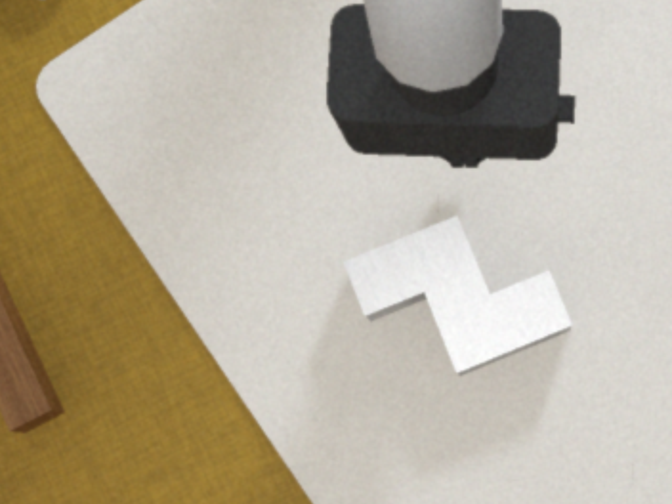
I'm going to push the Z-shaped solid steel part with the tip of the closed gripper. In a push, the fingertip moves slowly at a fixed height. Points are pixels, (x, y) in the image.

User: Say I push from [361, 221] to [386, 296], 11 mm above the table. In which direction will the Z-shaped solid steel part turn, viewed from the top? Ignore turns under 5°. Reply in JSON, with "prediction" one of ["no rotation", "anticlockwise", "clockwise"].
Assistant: {"prediction": "anticlockwise"}
